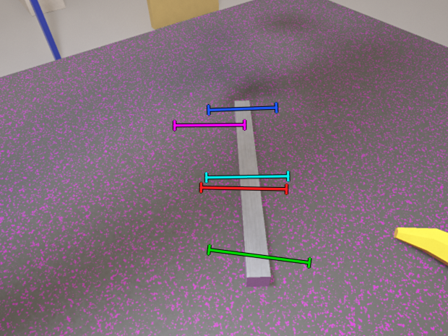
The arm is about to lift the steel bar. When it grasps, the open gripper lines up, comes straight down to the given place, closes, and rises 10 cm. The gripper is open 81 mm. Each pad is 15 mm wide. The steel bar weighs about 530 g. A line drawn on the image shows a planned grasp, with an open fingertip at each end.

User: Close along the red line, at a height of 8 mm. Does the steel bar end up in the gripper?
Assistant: Yes.
